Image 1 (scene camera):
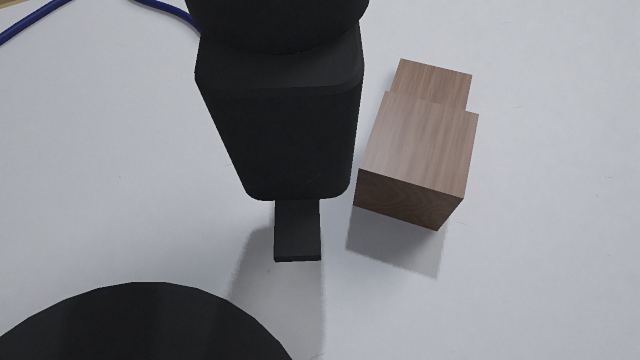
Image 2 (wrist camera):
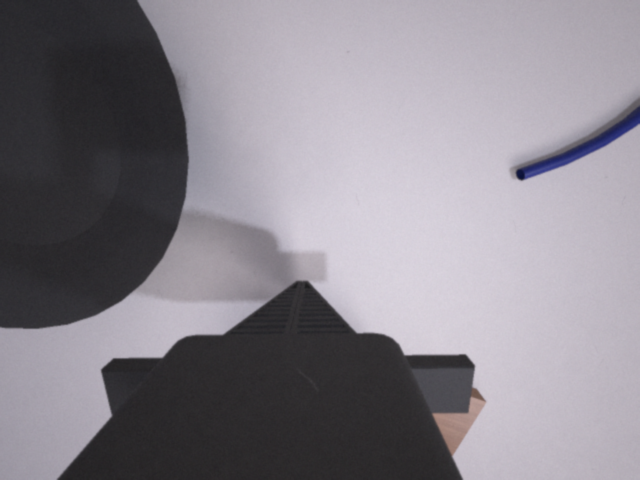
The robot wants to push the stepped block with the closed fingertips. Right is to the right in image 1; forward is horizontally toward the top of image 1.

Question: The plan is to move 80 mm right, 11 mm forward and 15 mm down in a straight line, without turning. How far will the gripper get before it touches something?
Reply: About 16 mm
